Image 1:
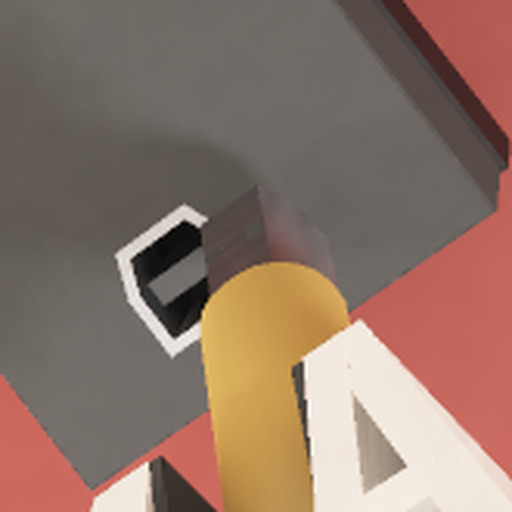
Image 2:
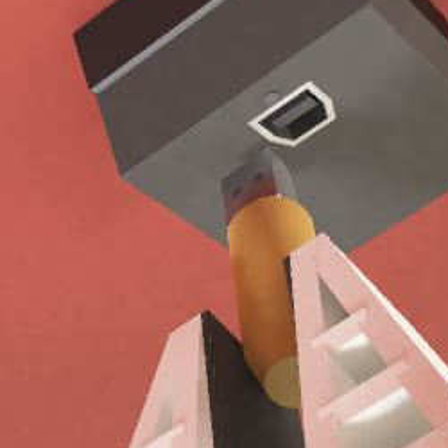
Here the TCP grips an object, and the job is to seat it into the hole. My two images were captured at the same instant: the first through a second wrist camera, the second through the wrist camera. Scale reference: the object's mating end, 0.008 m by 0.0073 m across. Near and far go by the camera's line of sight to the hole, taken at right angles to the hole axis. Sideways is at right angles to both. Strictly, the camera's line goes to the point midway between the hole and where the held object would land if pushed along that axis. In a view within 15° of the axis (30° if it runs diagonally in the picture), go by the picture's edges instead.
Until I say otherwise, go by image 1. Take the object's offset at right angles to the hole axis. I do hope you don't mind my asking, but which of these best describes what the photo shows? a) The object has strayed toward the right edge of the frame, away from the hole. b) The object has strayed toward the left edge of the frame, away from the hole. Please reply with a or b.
a
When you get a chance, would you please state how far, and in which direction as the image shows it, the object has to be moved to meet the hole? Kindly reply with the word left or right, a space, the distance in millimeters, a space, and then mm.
left 3 mm
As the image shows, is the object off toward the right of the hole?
Yes
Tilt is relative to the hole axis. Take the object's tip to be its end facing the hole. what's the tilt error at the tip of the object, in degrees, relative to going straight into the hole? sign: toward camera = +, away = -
+12°
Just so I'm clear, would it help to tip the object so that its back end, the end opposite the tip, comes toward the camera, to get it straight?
Yes
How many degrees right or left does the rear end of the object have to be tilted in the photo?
19° left.
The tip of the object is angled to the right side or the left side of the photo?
It is angled to the left side.
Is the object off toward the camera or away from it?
toward
